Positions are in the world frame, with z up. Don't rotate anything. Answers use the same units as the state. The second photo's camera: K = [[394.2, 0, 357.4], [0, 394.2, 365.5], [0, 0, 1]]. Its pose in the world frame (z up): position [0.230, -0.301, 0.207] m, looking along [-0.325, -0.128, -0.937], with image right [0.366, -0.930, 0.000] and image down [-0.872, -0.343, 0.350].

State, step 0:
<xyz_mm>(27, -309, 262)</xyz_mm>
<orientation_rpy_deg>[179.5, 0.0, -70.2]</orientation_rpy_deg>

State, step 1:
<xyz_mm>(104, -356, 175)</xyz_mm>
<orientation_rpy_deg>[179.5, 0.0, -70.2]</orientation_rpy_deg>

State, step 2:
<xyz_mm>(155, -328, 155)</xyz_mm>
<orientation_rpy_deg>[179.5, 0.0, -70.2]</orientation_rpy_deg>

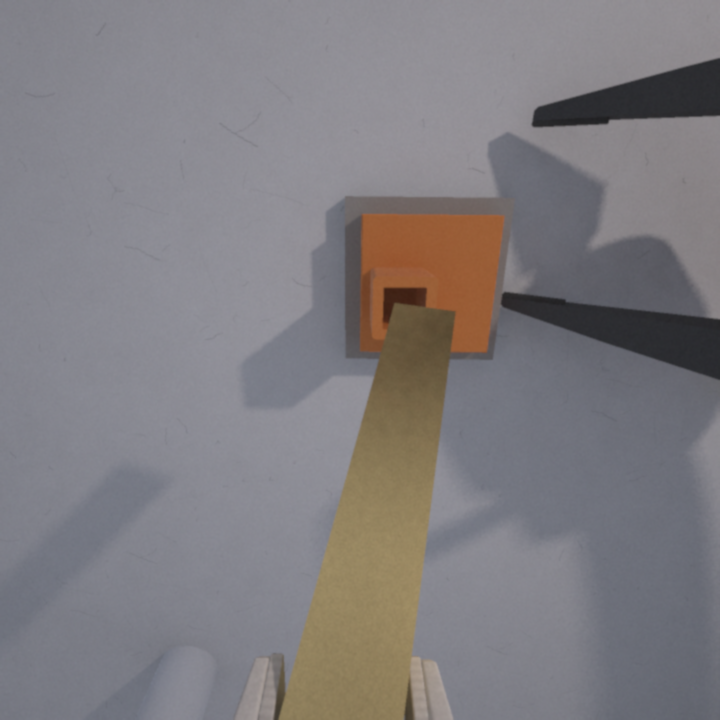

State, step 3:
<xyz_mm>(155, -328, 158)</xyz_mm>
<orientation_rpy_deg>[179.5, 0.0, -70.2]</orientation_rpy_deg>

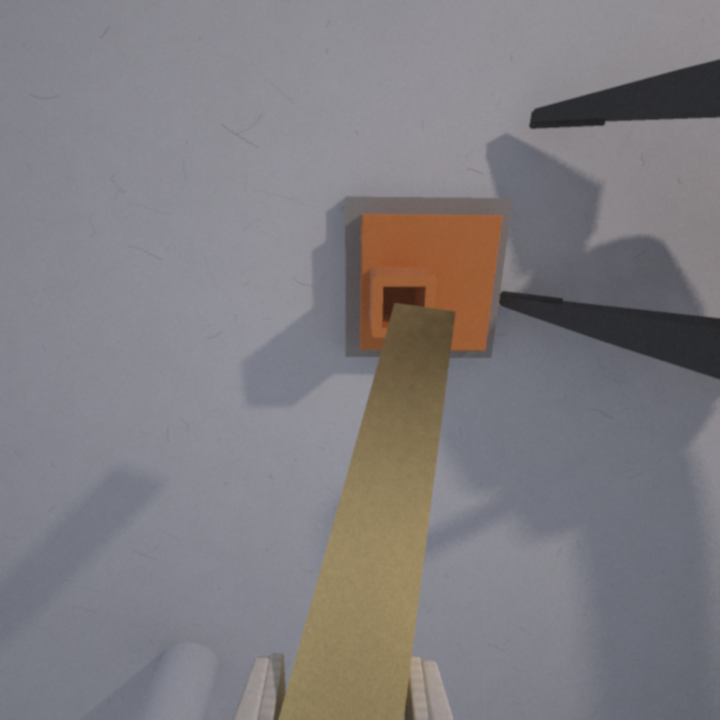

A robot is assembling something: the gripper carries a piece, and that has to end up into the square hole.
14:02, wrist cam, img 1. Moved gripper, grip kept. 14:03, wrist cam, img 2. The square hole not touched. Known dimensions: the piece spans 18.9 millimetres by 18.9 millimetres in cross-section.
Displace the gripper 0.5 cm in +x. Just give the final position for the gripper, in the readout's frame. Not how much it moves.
(160, -328, 158)

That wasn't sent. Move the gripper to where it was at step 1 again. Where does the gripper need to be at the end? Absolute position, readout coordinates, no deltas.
(104, -356, 175)
